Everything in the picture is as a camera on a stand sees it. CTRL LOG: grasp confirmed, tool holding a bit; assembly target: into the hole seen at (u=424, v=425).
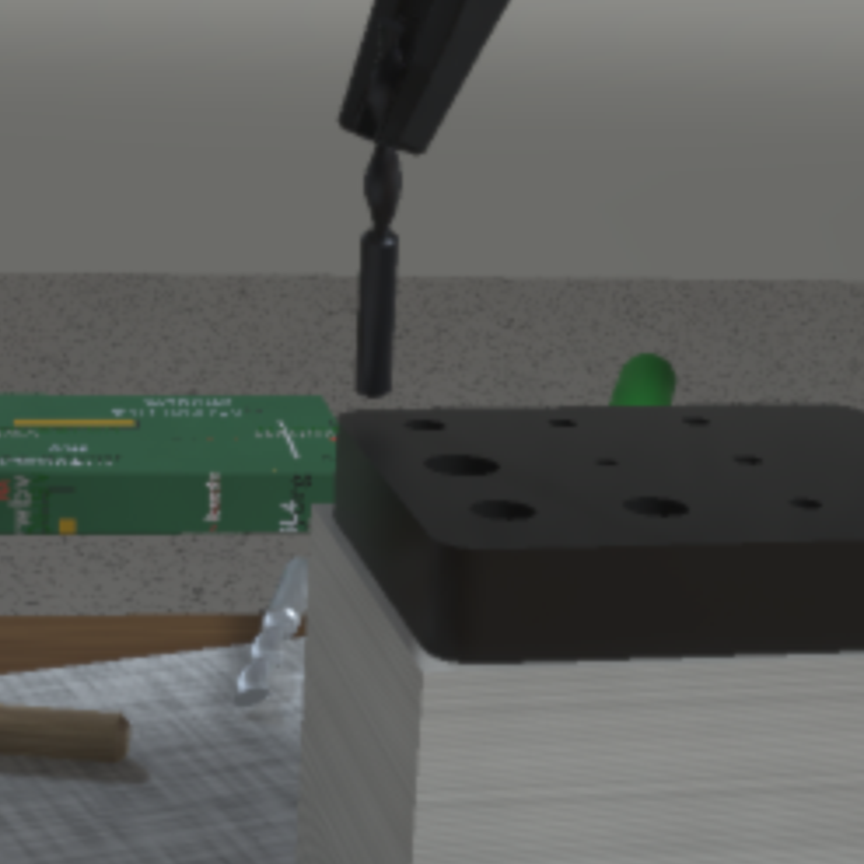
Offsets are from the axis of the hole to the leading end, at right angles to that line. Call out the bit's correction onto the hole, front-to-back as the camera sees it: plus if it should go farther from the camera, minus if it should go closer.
-9 mm

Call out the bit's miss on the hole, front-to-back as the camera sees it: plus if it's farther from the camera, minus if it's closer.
+9 mm

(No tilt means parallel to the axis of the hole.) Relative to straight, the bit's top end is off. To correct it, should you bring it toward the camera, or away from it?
away

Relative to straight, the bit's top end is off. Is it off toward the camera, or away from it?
toward

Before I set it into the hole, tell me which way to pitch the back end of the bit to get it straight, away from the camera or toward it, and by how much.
Away from the camera by 15°

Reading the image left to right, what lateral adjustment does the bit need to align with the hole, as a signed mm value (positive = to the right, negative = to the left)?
+9 mm
